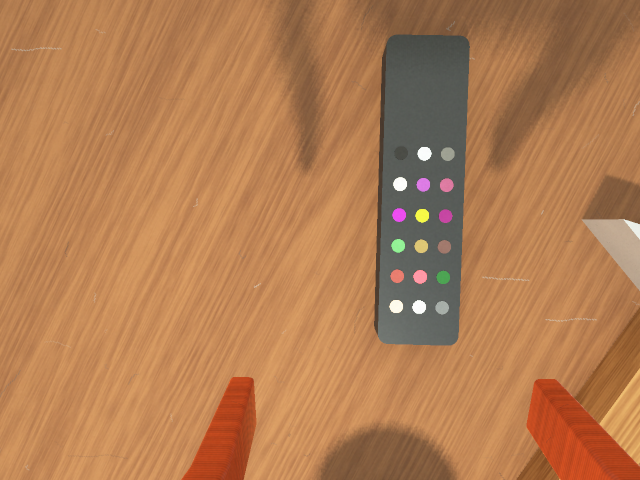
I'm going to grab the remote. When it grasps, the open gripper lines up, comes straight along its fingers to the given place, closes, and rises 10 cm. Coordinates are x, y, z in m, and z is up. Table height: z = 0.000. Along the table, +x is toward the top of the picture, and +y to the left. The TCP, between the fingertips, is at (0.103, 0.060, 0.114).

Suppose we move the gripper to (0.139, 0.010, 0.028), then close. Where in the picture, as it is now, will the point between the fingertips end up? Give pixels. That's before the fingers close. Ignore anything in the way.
(464, 255)

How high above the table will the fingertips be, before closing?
0.028 m

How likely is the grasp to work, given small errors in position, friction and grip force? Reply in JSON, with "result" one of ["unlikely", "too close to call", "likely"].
{"result": "unlikely"}

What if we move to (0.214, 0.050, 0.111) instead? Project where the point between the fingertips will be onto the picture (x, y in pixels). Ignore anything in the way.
(426, 16)

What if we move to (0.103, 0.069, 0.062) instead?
(349, 347)

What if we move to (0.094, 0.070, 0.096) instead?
(352, 407)
